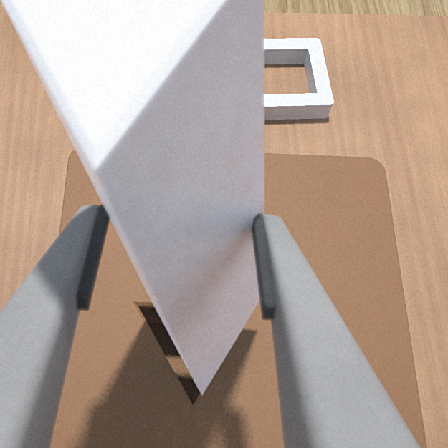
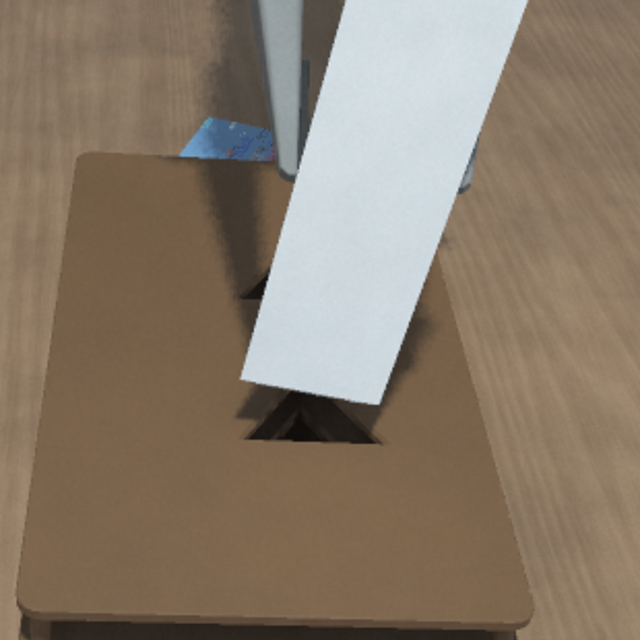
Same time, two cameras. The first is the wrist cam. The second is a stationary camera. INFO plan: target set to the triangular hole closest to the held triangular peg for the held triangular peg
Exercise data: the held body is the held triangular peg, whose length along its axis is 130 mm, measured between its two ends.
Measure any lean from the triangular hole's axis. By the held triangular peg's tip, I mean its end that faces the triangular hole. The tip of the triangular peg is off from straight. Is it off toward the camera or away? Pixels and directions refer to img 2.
toward

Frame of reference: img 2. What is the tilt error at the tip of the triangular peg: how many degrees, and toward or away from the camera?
3.2° toward the camera

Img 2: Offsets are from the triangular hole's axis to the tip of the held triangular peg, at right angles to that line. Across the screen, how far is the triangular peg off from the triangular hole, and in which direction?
2.7 mm to the left

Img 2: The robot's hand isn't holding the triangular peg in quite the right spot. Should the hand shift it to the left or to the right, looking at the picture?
It should shift it to the right.

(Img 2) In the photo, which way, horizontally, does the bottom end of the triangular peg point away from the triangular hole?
Left

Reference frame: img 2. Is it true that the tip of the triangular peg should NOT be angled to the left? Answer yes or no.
yes

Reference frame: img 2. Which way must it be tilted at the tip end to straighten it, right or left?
right

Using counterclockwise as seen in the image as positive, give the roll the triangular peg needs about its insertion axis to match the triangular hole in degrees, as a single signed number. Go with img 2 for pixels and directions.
1.5

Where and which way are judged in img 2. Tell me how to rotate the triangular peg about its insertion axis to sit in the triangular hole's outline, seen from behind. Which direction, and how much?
Counterclockwise, 1.5 degrees

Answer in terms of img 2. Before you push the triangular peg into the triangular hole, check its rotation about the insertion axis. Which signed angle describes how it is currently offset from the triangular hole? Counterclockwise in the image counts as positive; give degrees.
-1.5°
